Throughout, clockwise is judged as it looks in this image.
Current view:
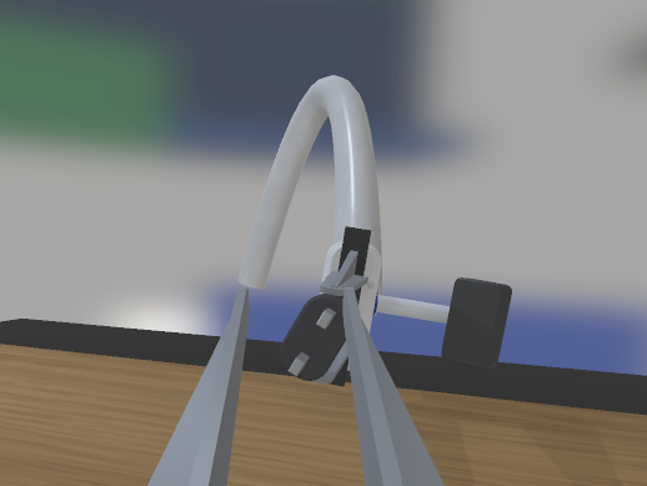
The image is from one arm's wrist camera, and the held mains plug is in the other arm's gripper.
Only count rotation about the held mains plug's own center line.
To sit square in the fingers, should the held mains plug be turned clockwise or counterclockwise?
Counterclockwise
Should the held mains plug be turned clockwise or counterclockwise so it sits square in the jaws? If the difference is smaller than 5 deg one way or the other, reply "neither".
Counterclockwise
